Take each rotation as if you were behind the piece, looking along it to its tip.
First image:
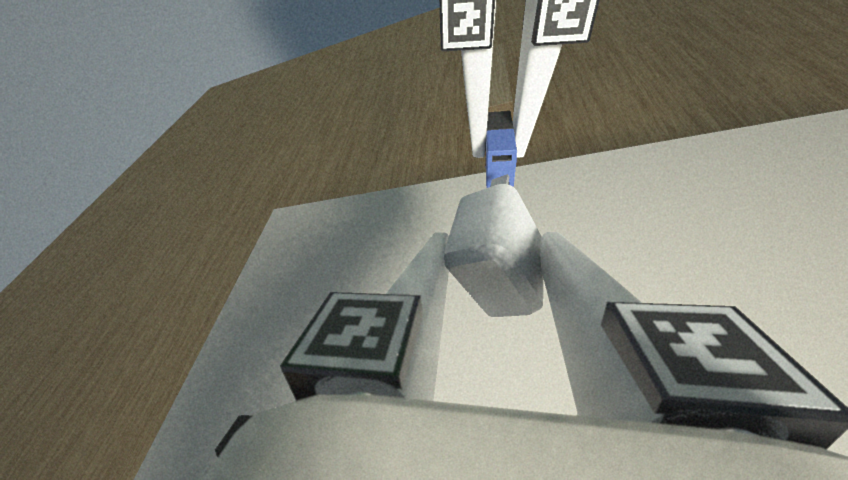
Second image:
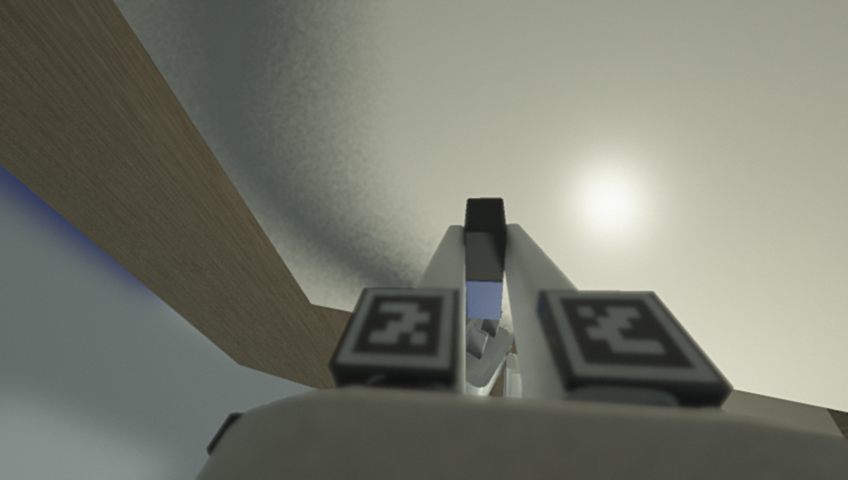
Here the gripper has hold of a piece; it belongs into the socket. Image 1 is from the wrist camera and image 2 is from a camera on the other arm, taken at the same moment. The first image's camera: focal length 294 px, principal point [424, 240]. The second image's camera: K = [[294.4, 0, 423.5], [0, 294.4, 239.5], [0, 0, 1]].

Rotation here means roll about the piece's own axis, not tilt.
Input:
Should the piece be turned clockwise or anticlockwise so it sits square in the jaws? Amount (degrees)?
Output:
Clockwise, 27.6°
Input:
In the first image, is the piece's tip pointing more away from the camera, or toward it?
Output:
Away
